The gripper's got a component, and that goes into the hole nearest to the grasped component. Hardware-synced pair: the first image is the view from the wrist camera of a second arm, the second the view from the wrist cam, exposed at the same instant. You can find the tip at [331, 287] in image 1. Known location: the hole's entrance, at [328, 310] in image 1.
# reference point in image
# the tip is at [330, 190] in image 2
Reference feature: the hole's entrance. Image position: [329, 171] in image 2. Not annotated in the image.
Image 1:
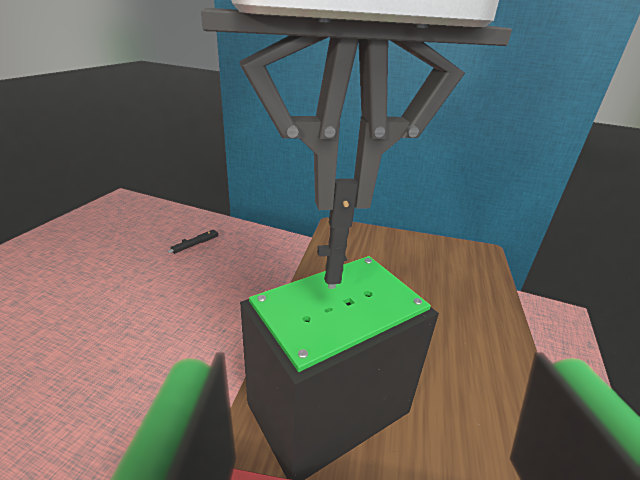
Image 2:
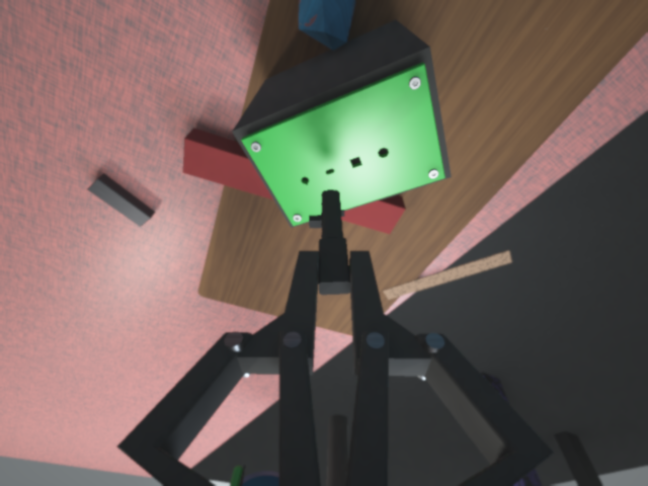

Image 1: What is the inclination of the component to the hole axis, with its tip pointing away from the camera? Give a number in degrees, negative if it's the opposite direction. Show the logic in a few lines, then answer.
Tip at [331, 287]
50 mm back along its center line: [342, 204]
If it were straight, that would be at [339, 204]
The difference has a component of 0.8 px farther from the camera
At about 0.96 px/mm, that's 0.8 / 0.96 = 0.8 mm
Its tail end leans asin(0.8 / 50) = 1° that way, so its tip points closer to the camera
Answer: -1
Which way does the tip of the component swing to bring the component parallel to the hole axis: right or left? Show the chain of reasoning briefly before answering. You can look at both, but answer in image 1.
Tip at [331, 287]
50 mm back along its center line: [342, 204]
If it were straight, that would be at [339, 204]
The difference has a component of 3.3 px right
At about 2.13 px/mm, that's 3.3 / 2.13 = 1.5 mm
Its tail end leans asin(1.5 / 50) = 2° that way, so its tip points left
Answer: right
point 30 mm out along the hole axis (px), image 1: [332, 267]
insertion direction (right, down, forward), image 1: [-0.06, 0.85, 0.53]
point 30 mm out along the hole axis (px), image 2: [329, 204]
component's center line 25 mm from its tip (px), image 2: [331, 222]
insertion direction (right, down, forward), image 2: [0.01, -0.66, 0.75]
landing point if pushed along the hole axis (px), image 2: [330, 173]
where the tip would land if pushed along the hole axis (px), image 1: [329, 311]
